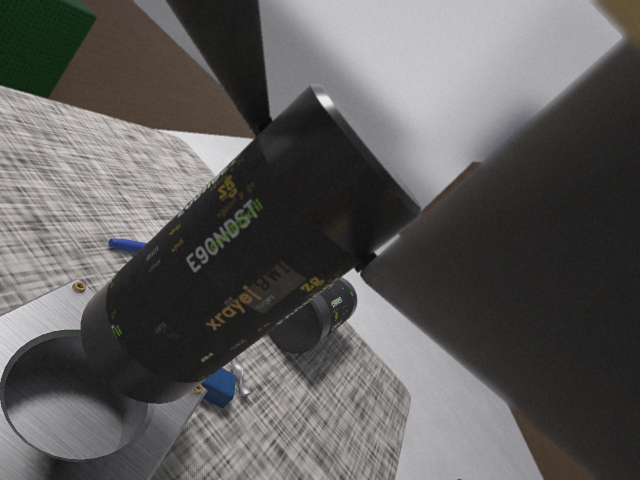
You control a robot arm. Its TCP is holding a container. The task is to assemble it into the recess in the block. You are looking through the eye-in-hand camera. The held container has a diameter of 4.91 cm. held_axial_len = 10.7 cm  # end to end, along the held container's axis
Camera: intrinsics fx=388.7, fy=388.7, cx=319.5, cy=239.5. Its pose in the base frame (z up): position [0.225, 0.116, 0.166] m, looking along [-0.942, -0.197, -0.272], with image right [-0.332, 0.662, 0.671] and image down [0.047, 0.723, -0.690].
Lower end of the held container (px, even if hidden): (145, 342)
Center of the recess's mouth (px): (87, 388)
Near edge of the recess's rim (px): (37, 443)
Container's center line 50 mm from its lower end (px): (237, 262)
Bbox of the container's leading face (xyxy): [83, 291, 195, 400]
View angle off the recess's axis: 40 degrees
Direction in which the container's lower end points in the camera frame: [-0.74, 0.60, 0.29]
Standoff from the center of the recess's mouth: 31.9 mm
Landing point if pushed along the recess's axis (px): (100, 392)
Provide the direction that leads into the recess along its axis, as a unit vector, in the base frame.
[0.00, 0.00, -1.00]
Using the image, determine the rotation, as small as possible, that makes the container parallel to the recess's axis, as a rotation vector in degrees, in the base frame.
[7, 0, 0]
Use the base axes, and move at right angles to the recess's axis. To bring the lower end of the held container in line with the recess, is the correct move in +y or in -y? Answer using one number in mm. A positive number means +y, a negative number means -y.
-3.8
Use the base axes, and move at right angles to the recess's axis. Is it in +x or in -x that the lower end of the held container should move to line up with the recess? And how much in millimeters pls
+x, 3.4 mm
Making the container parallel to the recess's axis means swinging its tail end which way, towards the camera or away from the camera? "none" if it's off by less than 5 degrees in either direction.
none
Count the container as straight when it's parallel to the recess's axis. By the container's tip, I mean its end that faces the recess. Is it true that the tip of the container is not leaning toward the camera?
Yes
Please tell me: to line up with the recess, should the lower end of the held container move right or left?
Left
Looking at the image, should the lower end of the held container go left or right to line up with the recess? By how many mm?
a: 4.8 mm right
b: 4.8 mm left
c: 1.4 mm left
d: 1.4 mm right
b
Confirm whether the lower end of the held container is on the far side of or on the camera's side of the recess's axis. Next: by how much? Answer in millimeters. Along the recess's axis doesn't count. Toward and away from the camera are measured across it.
Far side, 1.7 mm
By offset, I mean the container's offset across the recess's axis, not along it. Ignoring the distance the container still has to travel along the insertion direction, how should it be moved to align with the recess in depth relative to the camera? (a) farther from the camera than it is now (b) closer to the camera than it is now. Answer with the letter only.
b
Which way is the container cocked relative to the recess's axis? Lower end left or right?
Left
